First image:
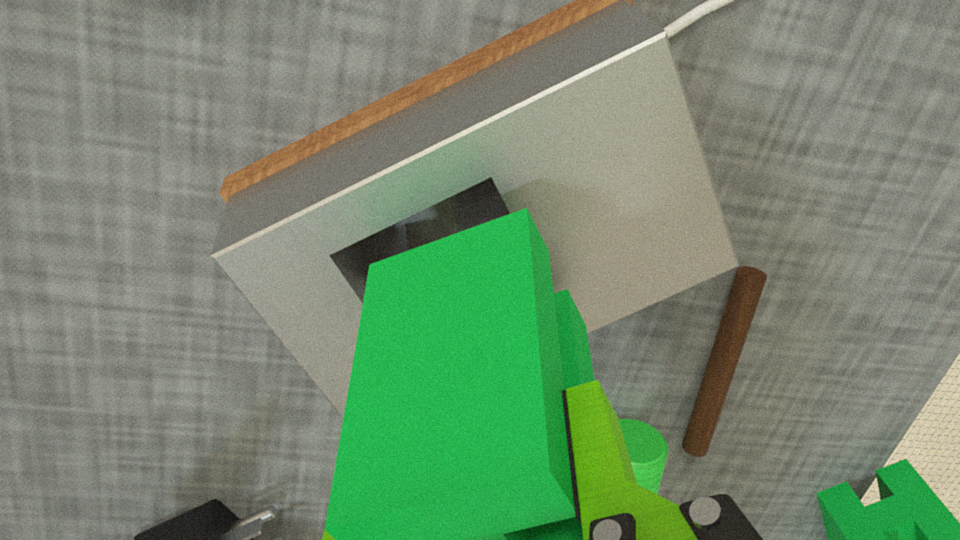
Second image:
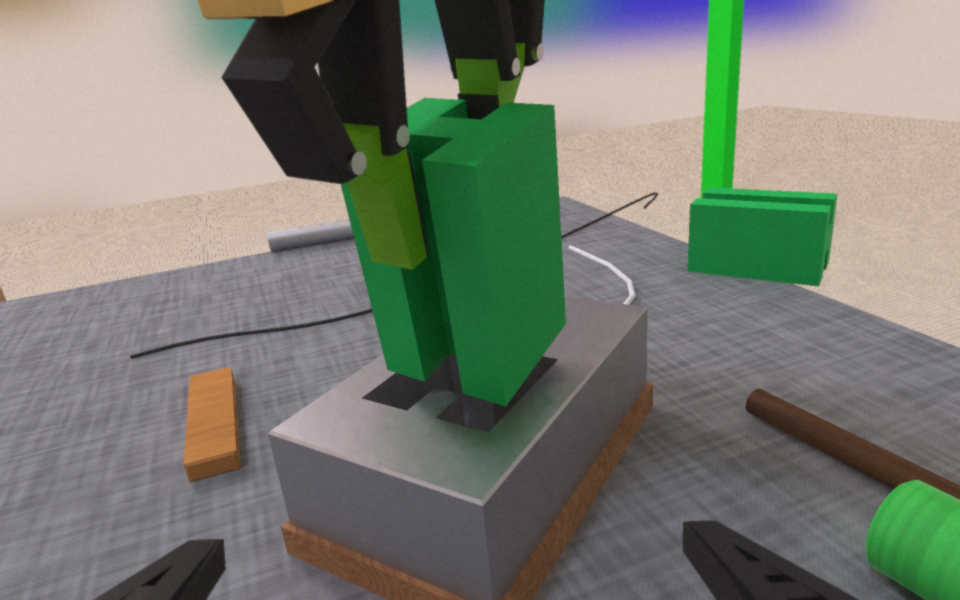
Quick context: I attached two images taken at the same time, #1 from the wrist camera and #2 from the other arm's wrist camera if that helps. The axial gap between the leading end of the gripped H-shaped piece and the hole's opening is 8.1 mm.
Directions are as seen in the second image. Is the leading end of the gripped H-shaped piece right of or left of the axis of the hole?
Right
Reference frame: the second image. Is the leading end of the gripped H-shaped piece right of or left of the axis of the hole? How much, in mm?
6 mm right
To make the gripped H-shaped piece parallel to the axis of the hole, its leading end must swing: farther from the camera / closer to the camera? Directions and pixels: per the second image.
Closer
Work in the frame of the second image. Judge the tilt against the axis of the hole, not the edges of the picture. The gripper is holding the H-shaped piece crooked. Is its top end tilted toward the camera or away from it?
toward
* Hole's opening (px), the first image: [448, 283]
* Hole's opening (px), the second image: [462, 378]
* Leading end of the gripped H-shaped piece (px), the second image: [478, 346]
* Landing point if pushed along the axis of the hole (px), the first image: [477, 278]
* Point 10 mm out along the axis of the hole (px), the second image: [459, 349]
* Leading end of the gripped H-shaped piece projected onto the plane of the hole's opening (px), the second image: [480, 369]
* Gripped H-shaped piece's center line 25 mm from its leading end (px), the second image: [468, 278]
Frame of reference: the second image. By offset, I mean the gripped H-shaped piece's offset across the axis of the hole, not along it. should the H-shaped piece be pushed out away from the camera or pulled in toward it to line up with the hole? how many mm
pulled in toward the camera, 4 mm
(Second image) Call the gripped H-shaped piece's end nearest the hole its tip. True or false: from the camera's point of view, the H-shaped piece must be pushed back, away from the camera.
False
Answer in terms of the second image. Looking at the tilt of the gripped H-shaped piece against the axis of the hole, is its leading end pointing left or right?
Right
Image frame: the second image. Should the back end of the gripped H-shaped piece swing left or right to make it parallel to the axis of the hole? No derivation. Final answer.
Right
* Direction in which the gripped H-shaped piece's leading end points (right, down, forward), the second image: [0.12, 0.83, 0.55]
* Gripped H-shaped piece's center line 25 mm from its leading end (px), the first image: [482, 370]
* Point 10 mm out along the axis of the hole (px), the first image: [453, 305]
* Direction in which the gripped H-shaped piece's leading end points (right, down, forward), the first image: [0.00, -0.65, 0.76]
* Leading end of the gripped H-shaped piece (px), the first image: [481, 295]
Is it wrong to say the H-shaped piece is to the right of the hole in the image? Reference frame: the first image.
No
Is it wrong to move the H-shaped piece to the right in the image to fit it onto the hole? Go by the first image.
Yes
